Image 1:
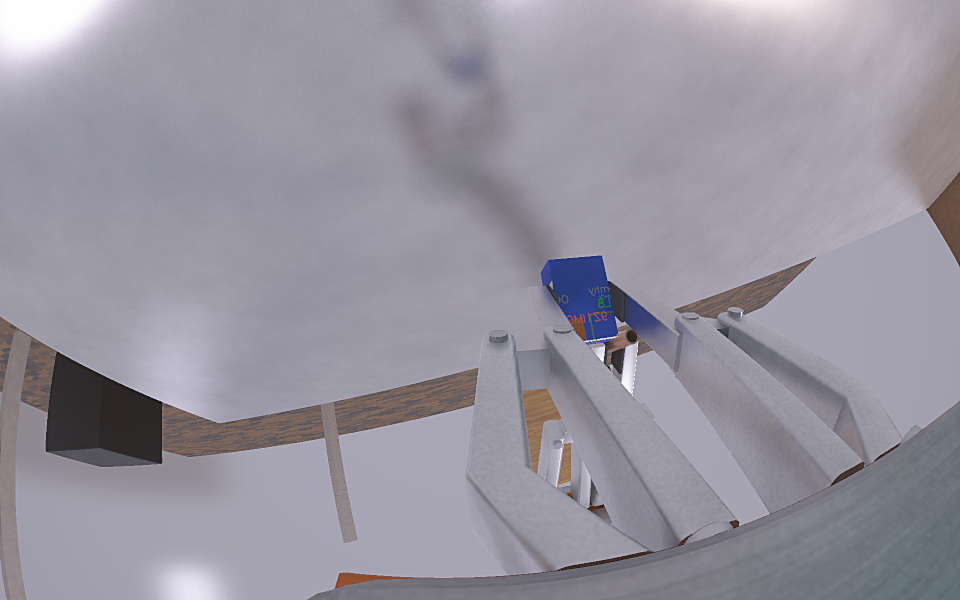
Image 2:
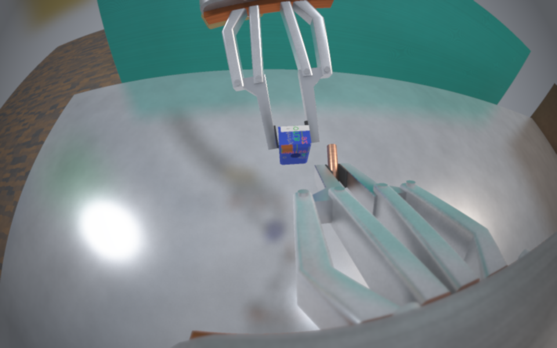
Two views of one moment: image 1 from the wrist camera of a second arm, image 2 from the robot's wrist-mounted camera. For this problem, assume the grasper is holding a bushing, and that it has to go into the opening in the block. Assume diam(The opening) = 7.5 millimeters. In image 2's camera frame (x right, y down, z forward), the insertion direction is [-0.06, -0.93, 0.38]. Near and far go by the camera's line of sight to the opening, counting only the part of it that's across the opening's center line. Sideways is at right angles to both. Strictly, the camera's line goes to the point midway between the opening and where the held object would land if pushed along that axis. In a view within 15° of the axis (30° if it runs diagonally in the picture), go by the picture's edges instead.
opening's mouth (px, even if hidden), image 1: (573, 313)
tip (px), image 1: (631, 336)
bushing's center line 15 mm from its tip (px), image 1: (614, 343)
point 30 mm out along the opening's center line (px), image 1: (555, 328)
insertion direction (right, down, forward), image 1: [0.04, -0.28, -0.96]
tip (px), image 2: (331, 146)
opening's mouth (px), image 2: (295, 155)
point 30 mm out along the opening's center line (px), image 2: (299, 197)
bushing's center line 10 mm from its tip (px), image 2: (332, 160)
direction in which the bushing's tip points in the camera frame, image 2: [0.04, -0.92, 0.38]
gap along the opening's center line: 0.5 mm
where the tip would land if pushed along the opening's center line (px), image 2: (331, 145)
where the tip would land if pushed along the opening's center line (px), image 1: (632, 335)
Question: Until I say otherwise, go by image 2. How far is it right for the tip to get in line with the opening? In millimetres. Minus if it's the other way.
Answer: -25.2
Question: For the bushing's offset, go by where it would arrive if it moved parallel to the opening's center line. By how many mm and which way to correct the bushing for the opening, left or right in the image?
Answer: 25.2 mm left
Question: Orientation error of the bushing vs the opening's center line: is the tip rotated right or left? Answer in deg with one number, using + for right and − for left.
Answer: 5.6
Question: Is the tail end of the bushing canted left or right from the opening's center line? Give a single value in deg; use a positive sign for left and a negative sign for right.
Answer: 5.6
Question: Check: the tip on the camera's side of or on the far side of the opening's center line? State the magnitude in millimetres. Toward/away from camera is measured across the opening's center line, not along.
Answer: 7.9 mm to the camera's side
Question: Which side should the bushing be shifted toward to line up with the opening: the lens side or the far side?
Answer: the far side
